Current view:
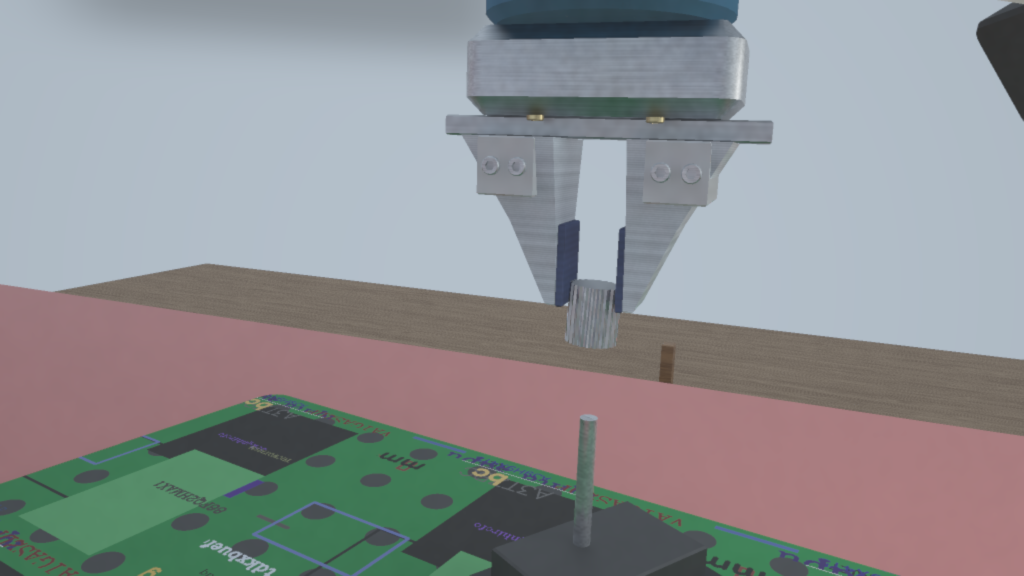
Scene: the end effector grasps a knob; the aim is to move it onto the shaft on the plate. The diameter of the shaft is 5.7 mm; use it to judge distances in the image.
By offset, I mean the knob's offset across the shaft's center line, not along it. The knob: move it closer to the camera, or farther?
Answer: Farther

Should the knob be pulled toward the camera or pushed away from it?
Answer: pushed

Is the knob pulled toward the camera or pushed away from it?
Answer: pulled

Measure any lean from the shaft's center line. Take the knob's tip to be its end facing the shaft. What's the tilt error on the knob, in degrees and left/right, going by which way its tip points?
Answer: 3° left

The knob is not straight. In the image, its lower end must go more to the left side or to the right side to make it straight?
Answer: right

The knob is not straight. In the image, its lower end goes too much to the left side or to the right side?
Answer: left

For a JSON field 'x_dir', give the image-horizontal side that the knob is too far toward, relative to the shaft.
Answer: left

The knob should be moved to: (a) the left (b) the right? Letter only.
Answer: b

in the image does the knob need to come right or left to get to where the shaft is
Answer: right
